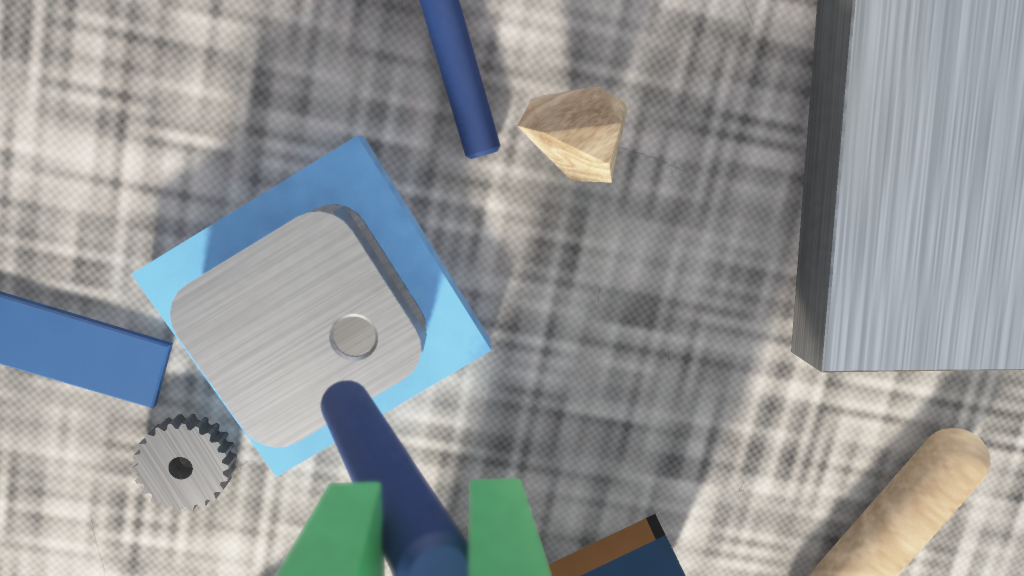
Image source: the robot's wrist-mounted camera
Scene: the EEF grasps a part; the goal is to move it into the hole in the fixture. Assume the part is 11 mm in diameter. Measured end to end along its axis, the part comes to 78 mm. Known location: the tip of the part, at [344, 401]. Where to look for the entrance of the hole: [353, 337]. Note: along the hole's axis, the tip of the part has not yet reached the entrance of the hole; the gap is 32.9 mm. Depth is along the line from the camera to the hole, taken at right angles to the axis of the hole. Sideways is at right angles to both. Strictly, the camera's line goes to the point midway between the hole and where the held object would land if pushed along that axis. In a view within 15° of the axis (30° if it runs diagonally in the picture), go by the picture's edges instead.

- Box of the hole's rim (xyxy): [332, 317, 374, 357]
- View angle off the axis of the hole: 16.9°
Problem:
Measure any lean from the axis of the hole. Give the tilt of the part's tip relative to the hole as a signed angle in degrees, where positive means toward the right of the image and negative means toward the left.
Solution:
-15.7°
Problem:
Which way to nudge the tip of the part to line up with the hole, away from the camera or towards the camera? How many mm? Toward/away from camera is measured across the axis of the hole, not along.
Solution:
Towards, 4.5 mm
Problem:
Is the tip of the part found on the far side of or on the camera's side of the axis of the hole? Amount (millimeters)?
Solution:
Far side, 4.5 mm
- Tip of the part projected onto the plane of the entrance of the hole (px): [364, 361]
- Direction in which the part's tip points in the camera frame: [-0.36, -0.16, 0.92]
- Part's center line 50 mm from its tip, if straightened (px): [294, 503]
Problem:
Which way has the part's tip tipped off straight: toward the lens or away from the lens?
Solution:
Away from the lens, by 9.9°.
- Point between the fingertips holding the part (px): [426, 537]
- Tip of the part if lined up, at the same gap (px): [331, 374]
